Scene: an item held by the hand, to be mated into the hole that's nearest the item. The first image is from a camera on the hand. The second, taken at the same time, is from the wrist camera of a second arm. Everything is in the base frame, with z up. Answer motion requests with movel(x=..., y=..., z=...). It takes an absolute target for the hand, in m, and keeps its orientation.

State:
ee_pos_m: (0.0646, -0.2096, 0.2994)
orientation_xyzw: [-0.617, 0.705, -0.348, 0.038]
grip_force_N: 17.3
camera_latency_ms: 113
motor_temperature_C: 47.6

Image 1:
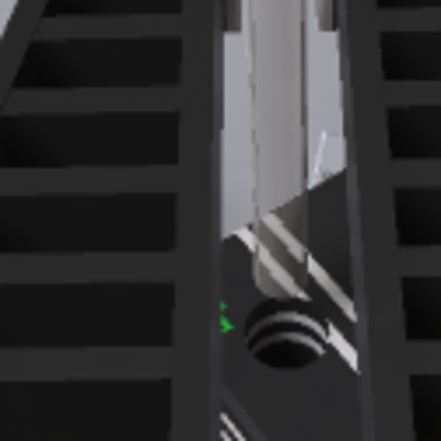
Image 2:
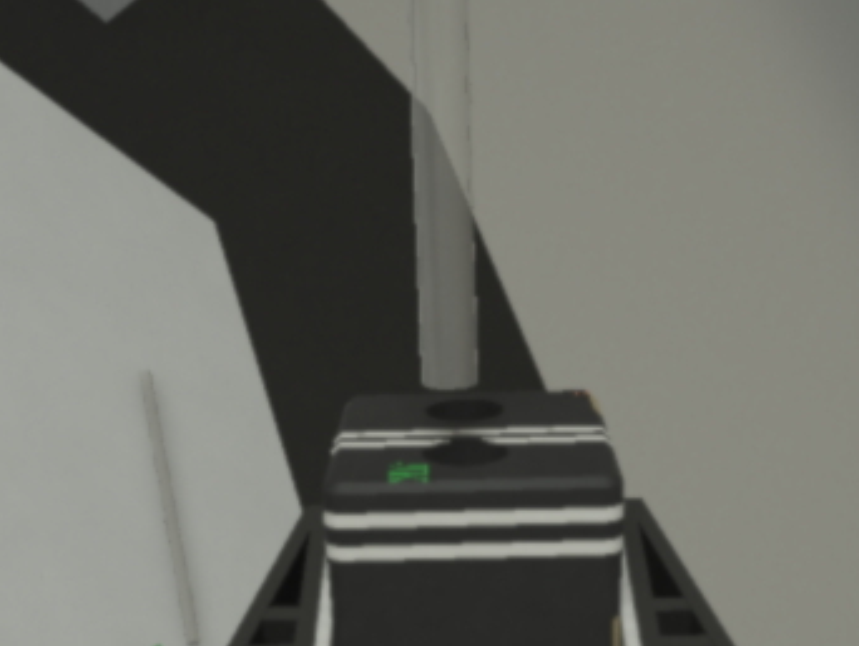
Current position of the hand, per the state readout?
(0.0646, -0.2096, 0.2994)
